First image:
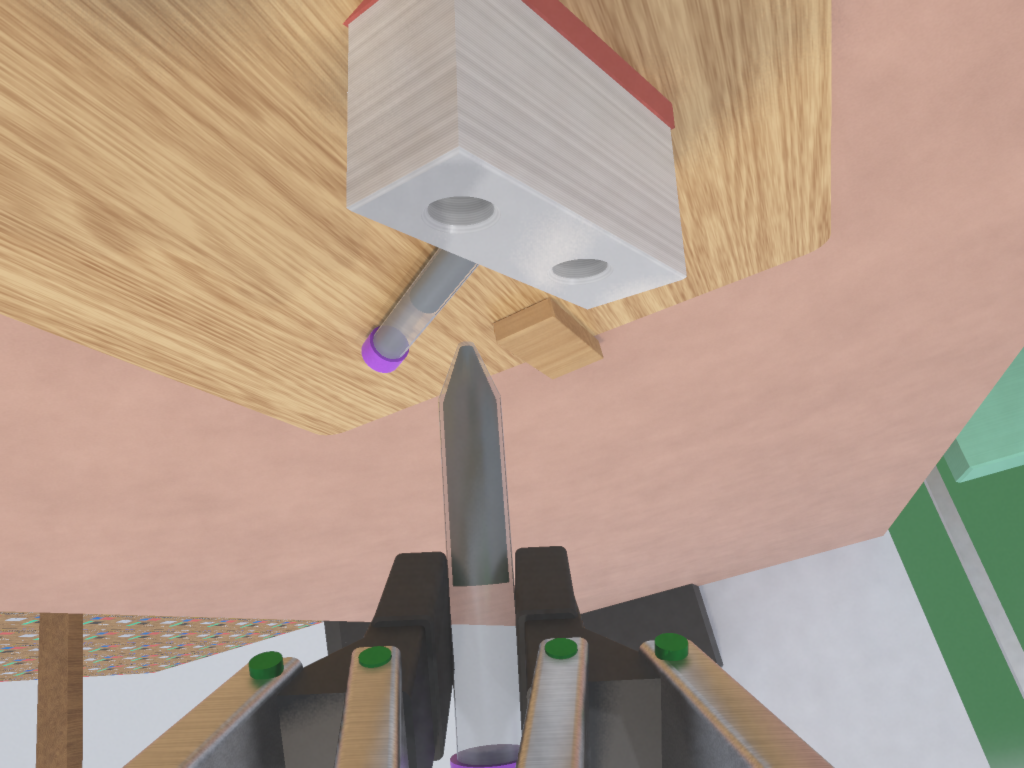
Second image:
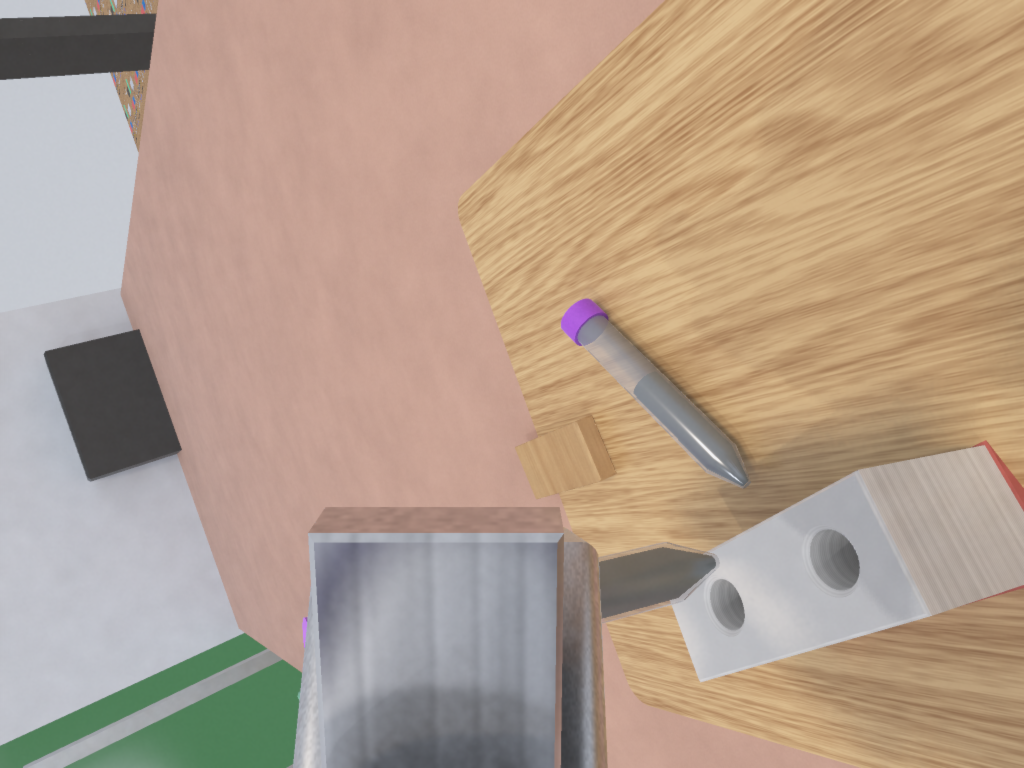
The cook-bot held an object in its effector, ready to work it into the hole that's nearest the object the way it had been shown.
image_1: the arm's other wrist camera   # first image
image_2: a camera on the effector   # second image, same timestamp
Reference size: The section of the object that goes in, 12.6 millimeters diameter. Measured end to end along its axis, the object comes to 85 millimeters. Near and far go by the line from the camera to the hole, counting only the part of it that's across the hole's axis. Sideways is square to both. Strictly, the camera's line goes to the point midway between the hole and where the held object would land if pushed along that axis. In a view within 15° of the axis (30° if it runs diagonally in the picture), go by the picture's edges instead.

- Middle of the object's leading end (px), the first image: (466, 343)
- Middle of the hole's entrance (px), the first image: (461, 216)
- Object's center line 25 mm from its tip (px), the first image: (473, 466)
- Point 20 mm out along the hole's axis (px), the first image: (464, 311)
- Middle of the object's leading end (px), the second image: (715, 561)
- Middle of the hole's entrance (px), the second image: (829, 560)
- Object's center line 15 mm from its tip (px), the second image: (656, 575)
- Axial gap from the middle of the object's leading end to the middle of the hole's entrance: 23.2 mm
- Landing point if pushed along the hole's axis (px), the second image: (794, 541)
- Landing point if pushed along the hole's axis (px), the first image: (462, 238)

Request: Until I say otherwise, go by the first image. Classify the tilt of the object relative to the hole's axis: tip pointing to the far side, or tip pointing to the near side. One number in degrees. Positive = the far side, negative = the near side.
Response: -2

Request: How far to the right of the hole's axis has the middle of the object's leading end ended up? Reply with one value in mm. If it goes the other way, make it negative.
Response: 0.2

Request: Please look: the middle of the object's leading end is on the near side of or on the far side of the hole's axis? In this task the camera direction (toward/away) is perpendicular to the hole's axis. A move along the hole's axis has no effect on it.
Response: Far side

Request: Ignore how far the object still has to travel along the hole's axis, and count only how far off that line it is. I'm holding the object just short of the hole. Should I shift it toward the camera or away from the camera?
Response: I should shift it toward the camera.

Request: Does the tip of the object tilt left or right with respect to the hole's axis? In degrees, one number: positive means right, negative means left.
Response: -2

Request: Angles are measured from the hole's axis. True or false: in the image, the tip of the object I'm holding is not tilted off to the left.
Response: False

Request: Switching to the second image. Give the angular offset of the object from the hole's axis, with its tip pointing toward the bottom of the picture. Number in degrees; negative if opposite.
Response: 0
